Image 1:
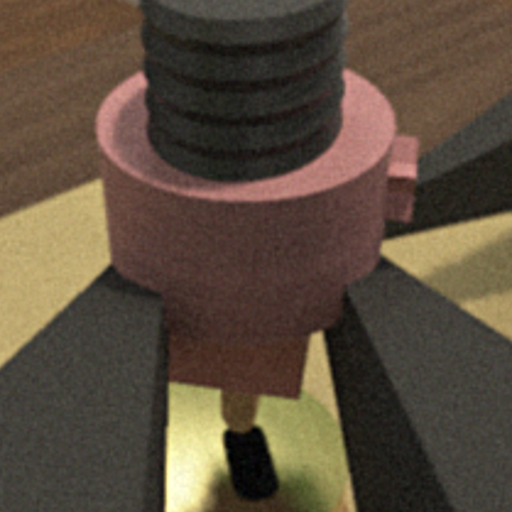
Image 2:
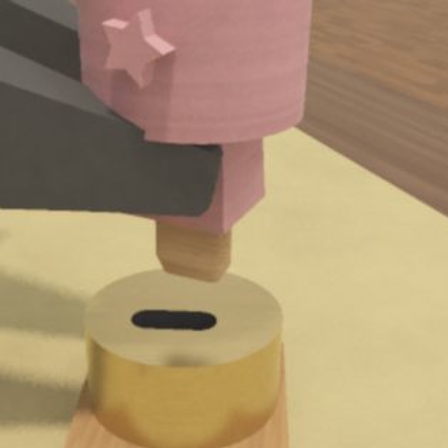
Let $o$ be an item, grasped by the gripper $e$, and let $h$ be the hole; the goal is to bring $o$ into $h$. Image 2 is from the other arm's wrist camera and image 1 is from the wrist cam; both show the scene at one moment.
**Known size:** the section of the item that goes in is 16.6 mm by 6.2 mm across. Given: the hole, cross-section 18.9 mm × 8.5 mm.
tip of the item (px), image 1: [244, 403]
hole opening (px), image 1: [249, 460]
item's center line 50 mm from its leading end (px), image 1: [245, 164]
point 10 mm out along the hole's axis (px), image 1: [250, 425]
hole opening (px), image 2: [174, 319]
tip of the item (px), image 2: [192, 273]
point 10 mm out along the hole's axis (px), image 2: [173, 279]
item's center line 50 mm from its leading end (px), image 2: [194, 23]
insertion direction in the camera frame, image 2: [-0.01, 0.85, 0.53]
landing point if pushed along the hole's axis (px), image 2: [192, 319]
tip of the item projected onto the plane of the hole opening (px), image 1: [243, 443]

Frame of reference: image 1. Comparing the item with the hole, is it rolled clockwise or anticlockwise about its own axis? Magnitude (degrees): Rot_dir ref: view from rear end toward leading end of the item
clockwise, 22°

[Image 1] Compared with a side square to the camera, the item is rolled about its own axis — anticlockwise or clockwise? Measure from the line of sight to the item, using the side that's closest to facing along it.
clockwise

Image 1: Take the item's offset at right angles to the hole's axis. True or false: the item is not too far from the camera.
False

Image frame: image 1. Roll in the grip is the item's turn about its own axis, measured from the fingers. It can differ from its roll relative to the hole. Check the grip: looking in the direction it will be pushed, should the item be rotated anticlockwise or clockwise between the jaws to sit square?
It should be rotated anticlockwise between the jaws.

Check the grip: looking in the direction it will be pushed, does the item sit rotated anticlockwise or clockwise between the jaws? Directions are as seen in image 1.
It sits rotated clockwise between the jaws.

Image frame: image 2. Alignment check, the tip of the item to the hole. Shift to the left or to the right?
left
